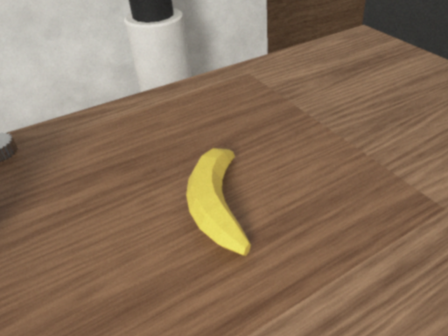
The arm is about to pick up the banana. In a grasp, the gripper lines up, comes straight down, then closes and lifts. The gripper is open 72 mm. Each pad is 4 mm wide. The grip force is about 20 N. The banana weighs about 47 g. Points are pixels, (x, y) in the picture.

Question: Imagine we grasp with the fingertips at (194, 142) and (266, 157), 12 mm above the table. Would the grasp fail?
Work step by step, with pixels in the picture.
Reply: Way in: clear.
The fingers overlap it by 1 mm from their tips.
They only catch its edge, so the first finger pushes it aside.
Answer: Yes.
